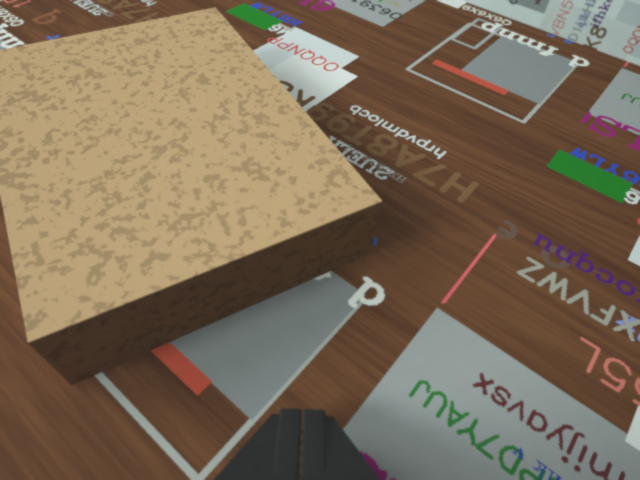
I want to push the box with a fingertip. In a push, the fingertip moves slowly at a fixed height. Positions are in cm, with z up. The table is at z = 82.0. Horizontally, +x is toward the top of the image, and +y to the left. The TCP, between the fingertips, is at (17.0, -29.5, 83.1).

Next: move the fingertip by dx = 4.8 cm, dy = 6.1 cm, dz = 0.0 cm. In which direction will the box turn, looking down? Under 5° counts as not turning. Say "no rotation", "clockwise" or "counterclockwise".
clockwise

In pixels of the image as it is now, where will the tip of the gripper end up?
(116, 267)

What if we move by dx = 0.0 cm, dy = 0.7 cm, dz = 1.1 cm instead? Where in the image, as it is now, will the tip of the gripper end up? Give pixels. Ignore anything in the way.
(274, 409)

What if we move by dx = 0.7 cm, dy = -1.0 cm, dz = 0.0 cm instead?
(338, 396)

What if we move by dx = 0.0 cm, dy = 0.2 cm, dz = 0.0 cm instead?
(294, 423)

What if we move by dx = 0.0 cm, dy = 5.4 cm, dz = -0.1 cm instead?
(92, 422)

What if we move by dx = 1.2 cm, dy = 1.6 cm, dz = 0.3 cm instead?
(242, 374)

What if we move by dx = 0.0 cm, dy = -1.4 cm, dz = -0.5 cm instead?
(354, 430)

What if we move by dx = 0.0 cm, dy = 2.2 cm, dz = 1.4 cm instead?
(210, 404)
